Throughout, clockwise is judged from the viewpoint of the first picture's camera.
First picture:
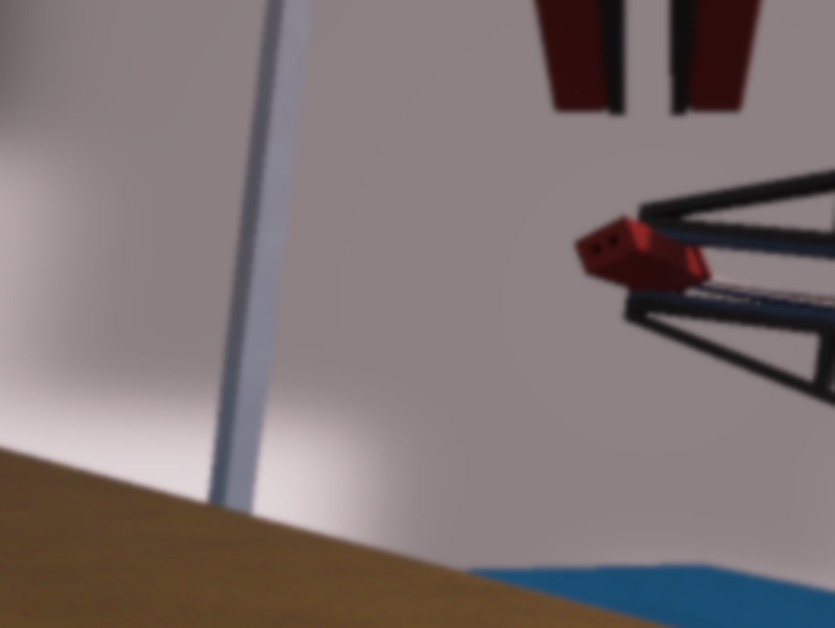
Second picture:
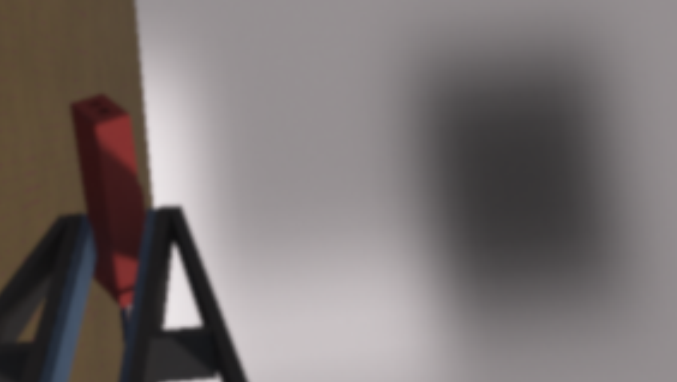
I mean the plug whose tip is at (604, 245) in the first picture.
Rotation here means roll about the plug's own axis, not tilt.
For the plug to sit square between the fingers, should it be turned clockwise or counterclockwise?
Clockwise
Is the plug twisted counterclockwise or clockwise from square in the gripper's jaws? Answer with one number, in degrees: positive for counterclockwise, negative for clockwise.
32
